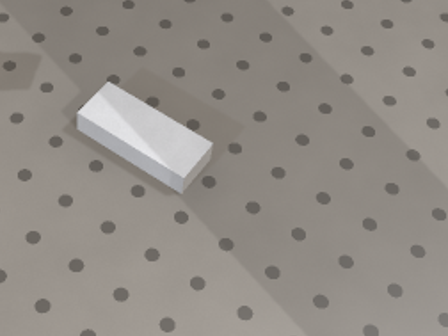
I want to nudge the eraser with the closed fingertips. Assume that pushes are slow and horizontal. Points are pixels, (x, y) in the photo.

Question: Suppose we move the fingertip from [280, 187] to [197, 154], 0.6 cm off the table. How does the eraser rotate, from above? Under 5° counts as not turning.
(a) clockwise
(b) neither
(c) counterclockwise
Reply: b

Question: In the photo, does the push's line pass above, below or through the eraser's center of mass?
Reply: Through it

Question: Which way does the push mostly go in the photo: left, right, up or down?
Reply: left
